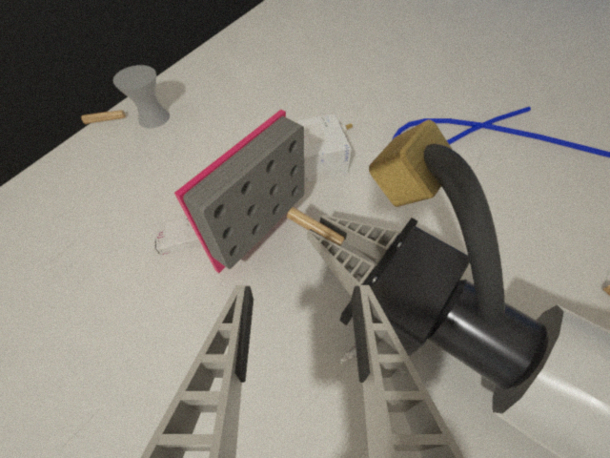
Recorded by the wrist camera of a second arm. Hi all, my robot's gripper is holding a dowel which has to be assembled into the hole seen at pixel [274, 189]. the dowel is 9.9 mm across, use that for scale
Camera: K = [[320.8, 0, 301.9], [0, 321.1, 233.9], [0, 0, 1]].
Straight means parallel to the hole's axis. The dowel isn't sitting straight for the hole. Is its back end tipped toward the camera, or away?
Away
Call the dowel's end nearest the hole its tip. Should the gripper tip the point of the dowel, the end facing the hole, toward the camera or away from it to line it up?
Away from it
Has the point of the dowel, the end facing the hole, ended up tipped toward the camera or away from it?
Toward the camera
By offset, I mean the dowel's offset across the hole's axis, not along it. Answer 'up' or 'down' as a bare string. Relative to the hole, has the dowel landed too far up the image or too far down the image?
down
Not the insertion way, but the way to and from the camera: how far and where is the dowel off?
12.9 mm too far from the camera
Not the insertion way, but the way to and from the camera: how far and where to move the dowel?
12.9 mm closer to the camera
